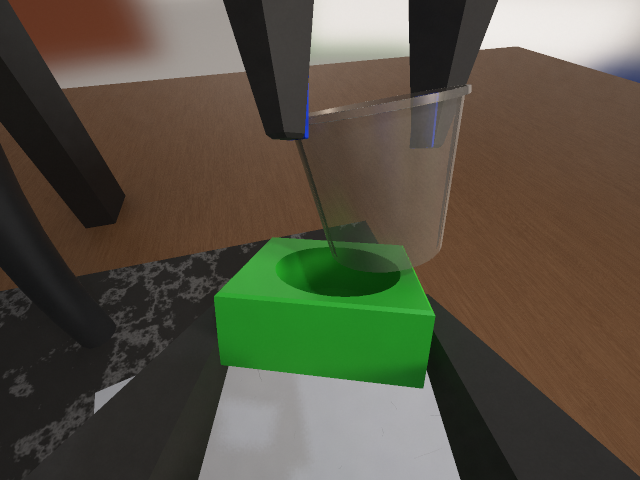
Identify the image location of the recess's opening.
[337, 266]
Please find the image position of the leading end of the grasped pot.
[383, 243]
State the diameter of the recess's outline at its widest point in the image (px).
125 px
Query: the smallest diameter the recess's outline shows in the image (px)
49 px
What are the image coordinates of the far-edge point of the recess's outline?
[342, 247]
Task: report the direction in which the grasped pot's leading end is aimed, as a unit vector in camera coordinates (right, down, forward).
[0.17, 0.89, 0.42]
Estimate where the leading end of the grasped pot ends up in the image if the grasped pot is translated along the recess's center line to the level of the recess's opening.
[382, 260]
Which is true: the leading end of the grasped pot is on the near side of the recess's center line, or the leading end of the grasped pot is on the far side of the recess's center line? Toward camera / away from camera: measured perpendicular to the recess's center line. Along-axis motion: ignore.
far side
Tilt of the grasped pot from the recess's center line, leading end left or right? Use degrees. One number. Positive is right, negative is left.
10
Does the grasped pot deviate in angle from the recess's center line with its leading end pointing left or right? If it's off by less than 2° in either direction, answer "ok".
right
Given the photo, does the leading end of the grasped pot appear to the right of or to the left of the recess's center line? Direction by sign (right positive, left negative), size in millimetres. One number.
17.1
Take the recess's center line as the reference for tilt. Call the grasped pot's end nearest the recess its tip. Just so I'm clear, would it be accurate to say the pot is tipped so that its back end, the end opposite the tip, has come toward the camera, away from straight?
Yes
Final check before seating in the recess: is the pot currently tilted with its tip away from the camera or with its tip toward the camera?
It is tilted with its tip 10° away from the camera.
